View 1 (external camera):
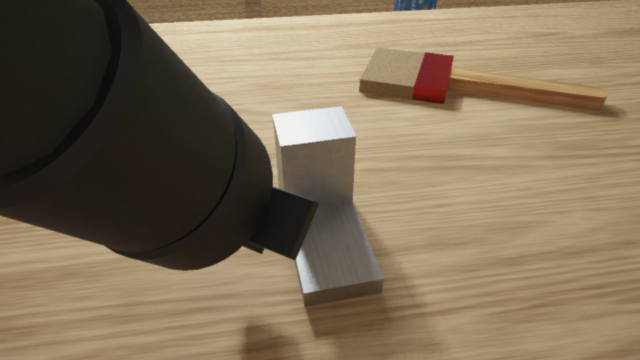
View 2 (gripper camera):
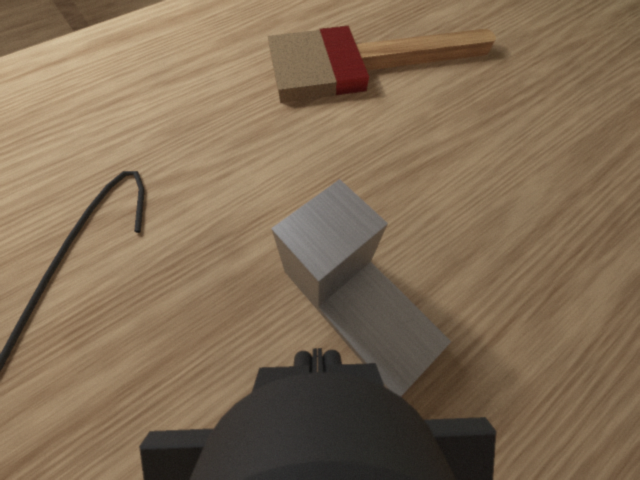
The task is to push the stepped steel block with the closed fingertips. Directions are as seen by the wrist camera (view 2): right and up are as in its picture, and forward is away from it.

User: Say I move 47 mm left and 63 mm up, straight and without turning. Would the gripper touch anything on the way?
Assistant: No.

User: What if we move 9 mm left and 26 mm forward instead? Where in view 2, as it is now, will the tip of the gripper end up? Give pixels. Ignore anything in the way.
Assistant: [301, 344]

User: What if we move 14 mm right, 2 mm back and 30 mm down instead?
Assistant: [349, 438]

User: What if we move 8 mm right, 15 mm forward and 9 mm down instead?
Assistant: [335, 370]
